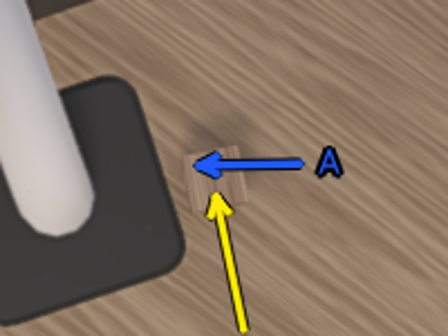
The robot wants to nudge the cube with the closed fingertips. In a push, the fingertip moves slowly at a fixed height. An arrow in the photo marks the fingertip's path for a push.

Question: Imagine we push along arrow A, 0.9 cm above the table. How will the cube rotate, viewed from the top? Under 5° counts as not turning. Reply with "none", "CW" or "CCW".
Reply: CCW
